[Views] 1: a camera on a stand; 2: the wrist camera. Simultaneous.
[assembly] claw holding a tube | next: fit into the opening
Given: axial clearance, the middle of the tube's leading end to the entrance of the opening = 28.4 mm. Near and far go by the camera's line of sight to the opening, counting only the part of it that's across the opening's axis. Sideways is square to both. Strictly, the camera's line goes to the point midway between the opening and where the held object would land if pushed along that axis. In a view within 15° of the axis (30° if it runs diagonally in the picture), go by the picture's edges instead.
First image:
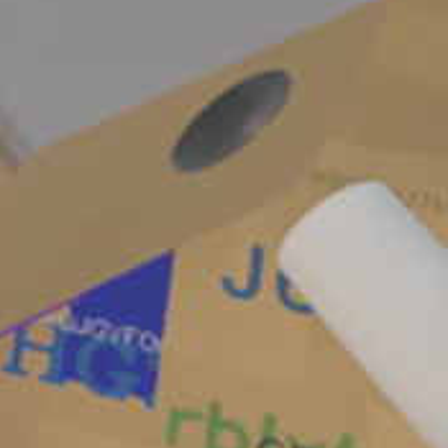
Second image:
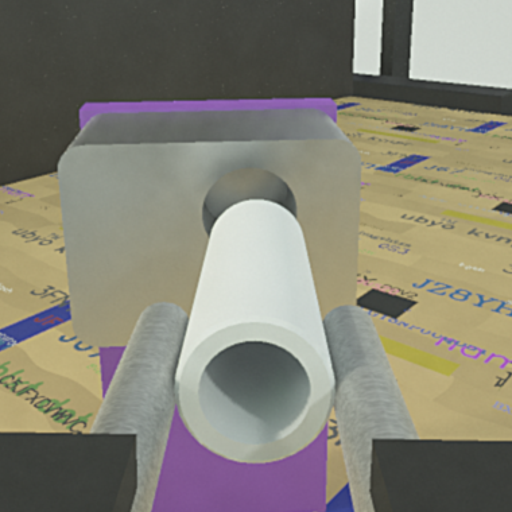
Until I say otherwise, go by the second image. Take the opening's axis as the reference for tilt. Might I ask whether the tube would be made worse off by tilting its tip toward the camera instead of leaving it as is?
No
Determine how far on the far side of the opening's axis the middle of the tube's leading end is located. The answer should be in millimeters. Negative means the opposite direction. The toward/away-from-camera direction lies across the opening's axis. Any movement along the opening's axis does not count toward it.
-1.6
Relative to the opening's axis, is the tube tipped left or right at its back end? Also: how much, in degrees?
3 deg left
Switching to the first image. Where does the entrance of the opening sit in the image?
(231, 122)
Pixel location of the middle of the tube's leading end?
(334, 229)
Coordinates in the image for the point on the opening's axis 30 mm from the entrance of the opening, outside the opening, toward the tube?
(337, 241)
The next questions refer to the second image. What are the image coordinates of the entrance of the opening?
(249, 213)
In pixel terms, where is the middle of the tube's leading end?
(256, 245)
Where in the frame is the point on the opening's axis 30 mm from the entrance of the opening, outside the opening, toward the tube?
(257, 254)
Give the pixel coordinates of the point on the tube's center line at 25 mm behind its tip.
(256, 280)
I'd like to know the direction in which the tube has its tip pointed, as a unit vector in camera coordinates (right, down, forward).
[0.01, -0.20, 0.98]
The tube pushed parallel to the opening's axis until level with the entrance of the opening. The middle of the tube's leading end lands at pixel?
(249, 208)
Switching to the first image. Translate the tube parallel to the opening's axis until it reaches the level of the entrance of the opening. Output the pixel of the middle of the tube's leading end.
(233, 116)
